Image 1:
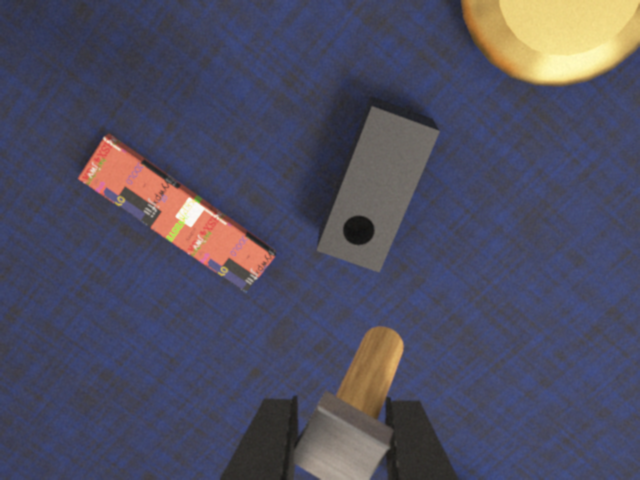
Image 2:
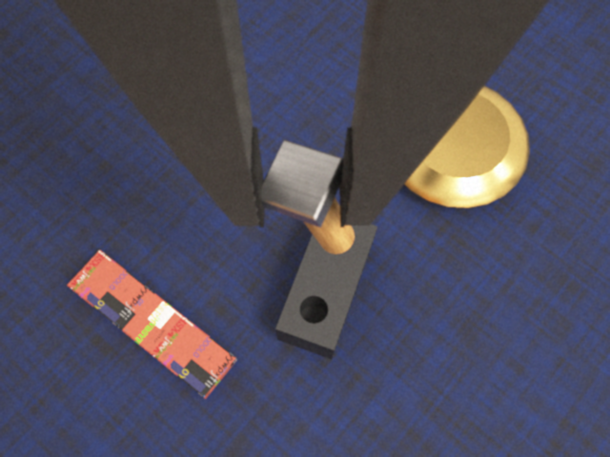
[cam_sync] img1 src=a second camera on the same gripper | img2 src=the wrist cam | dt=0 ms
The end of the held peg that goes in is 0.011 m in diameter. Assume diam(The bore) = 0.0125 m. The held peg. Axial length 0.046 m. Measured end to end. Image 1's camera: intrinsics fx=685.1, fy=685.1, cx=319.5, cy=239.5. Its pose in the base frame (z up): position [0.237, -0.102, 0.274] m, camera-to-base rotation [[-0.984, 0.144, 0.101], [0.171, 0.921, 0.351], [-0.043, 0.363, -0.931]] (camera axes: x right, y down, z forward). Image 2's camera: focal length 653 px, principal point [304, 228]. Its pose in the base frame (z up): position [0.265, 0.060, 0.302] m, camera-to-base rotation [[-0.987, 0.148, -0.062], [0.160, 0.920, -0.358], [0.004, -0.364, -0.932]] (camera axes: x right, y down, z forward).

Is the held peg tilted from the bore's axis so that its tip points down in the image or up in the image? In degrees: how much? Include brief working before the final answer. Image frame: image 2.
Tip at [336, 237]
30 mm back along its center line: [313, 201]
If it were straight, that would be at [342, 197]
The difference has a component of 2.4 px down in the image
At about 3.41 px/mm, that's 2.4 / 3.41 = 0.7 mm
Its rear end leans asin(0.7 / 30) = 1° that way, so its tip points up in the image
So: Up, 1°
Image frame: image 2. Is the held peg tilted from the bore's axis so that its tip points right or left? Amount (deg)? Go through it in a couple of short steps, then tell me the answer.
Tip at [336, 237]
30 mm back along its center line: [313, 201]
If it were straight, that would be at [342, 197]
The difference has a component of 28.4 px left
At about 3.73 px/mm, that's 28.4 / 3.73 = 7.6 mm
Its rear end leans asin(7.6 / 30) = 15° that way, so its tip points right
So: Right, 15°
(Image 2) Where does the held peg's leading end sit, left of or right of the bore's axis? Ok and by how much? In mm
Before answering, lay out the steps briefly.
Tip at [336, 237], bore at [313, 309]
Gap along the axis ≈ 88.9 mm
Pushed straight in, it lands at [326, 308]
Its miss has a component of 12.9 px right
Scale that way ≈ 2.29 px/mm
Offset = 12.9 / 2.29 = 5.6 mm
So: Right, 5.6 mm
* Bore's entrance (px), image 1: [358, 230]
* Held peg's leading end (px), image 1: [383, 344]
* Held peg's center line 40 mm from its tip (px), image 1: [343, 437]
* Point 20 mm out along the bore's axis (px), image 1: [359, 249]
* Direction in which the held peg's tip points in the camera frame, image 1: [0.29, -0.37, 0.88]
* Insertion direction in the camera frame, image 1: [0.04, -0.36, 0.93]
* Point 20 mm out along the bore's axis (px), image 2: [314, 297]
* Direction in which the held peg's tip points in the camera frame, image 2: [0.25, 0.33, 0.91]
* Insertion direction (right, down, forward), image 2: [0.00, 0.36, 0.93]
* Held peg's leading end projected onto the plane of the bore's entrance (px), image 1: [373, 229]
